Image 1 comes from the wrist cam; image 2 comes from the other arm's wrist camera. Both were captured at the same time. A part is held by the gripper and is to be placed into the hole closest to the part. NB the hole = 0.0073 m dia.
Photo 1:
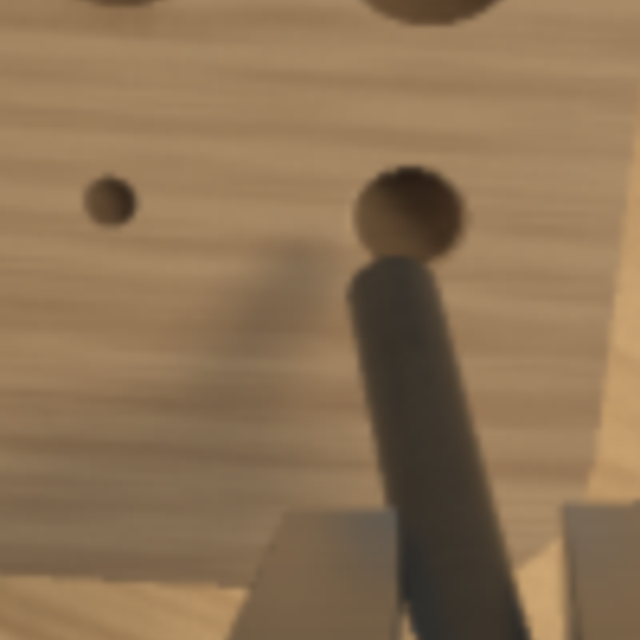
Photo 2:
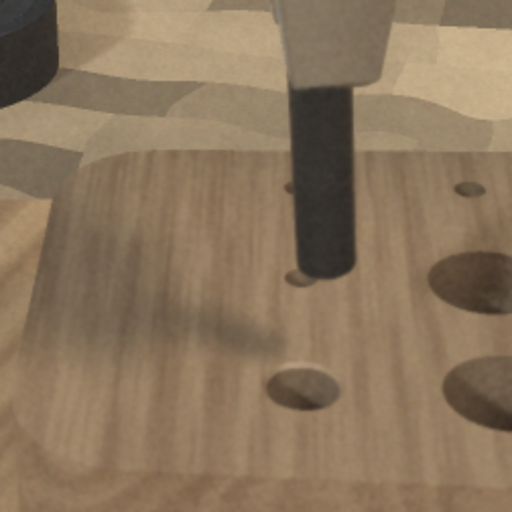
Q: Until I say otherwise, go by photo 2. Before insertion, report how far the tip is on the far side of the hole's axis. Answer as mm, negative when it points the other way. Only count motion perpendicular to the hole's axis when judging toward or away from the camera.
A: 1
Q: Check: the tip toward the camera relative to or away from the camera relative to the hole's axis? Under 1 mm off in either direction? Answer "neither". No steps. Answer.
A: Away
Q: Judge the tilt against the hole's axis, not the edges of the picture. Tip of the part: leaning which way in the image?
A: Right
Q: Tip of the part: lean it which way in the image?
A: Left
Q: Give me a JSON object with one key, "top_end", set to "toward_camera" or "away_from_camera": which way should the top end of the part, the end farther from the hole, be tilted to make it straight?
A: {"top_end": "away_from_camera"}
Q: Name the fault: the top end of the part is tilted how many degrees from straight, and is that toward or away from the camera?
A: 6 degrees toward the camera
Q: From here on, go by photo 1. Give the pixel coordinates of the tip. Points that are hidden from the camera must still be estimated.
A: (392, 290)
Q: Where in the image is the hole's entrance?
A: (407, 220)
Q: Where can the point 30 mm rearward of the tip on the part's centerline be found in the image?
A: (464, 606)
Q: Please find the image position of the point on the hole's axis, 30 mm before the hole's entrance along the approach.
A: (418, 449)
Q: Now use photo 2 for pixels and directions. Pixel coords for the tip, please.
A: (326, 265)
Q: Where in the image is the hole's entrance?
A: (303, 385)
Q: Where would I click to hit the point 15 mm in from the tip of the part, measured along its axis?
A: (321, 139)
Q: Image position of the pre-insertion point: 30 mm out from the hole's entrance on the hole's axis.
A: (318, 125)
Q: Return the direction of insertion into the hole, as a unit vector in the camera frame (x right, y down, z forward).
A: [0.10, 0.81, 0.58]
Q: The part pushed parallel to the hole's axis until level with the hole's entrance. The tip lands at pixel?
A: (318, 378)
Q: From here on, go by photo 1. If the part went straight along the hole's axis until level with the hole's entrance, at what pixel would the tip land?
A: (389, 197)
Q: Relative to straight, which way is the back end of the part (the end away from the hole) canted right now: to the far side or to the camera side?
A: Far side
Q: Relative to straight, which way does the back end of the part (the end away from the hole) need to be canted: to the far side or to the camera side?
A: Camera side
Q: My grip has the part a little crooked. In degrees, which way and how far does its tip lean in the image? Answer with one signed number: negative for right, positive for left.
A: 6°
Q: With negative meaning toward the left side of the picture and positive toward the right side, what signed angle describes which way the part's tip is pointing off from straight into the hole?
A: -6°
